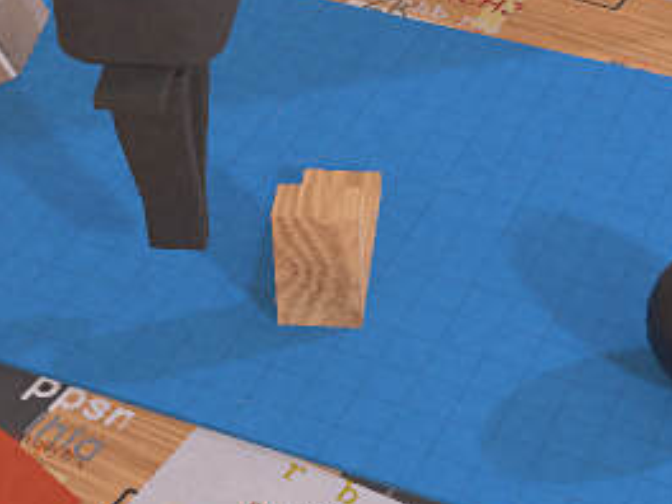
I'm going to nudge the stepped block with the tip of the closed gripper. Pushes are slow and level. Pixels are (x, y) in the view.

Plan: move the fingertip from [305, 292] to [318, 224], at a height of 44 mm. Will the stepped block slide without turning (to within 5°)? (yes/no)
yes
